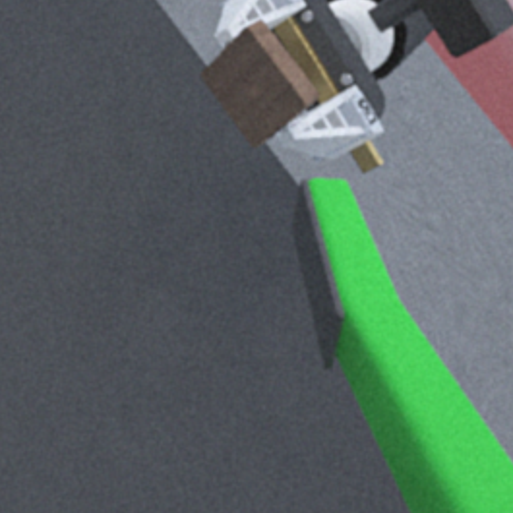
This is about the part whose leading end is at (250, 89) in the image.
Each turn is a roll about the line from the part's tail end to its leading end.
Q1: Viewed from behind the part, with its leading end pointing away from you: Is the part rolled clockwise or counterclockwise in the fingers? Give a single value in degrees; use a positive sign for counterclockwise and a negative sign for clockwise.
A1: -8

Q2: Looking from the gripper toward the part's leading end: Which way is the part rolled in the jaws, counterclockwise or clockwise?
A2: Clockwise

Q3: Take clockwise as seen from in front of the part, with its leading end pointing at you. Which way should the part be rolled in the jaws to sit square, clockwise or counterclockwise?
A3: Clockwise
